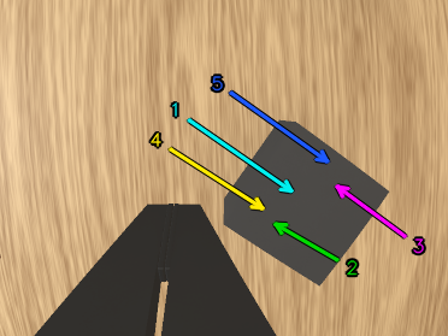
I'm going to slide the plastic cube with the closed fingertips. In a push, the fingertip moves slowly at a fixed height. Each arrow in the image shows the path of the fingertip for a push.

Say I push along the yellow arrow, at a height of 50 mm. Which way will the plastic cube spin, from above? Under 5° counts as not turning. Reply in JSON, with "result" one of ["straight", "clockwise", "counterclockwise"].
{"result": "counterclockwise"}
